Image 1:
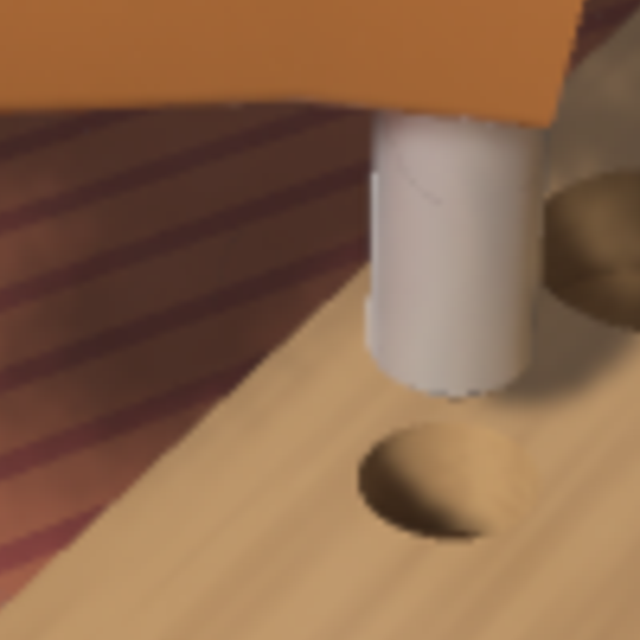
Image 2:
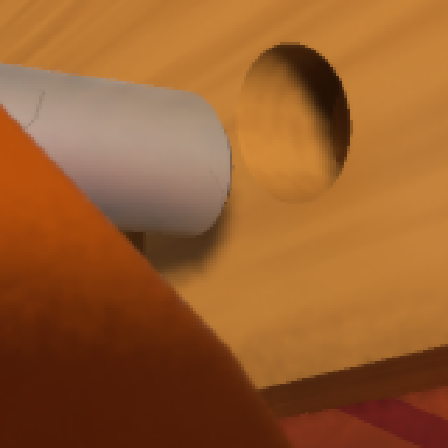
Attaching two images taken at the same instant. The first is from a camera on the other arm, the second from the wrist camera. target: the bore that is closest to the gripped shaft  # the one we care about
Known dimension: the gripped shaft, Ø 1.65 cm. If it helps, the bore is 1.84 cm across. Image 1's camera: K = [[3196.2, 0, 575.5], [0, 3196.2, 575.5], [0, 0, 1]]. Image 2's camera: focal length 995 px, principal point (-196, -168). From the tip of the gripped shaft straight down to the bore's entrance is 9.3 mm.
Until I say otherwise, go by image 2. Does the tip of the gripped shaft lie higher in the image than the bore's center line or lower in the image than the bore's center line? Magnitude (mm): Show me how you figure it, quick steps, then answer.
Tip at (197, 164), bore at (289, 121)
Gap along the axis ≈ 9.3 mm
Pushed straight in, it lands at (263, 172)
Its miss has a component of 54.9 px down in the image
Scale that way ≈ 8.7 px/mm
Offset = 54.9 / 8.7 = 6.3 mm
So: Lower, 6.3 mm
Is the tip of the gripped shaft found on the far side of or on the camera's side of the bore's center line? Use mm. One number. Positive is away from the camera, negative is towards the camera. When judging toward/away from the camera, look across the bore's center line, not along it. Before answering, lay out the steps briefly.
Image 2: tip at (197, 164), bore at (289, 121)
Image 1: tip at (450, 359), bore at (449, 480)
Let g be the gap along the axis, d the offset away from image 2's camera, and s the offset downward in image 2
s ≈ 6.3 mm
In image 2 it looks 9.6 mm out along the axis: 0.75 g + 0.66 d - 0.02 s = 9.6
In image 1 it looks -0.5 mm across the axis (right is positive): 0.8 d - 0.6 s = -0.5
Solving: g = 9.4 mm, d = 4.1 mm
So: 4.1
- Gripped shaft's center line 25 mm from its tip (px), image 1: (460, 150)
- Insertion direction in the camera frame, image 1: [-0.06, 0.75, 0.66]
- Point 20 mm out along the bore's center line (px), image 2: (142, 100)
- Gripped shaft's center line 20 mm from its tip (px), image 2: (46, 144)
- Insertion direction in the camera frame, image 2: [0.95, 0.19, 0.24]
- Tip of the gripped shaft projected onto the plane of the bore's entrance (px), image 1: (447, 431)
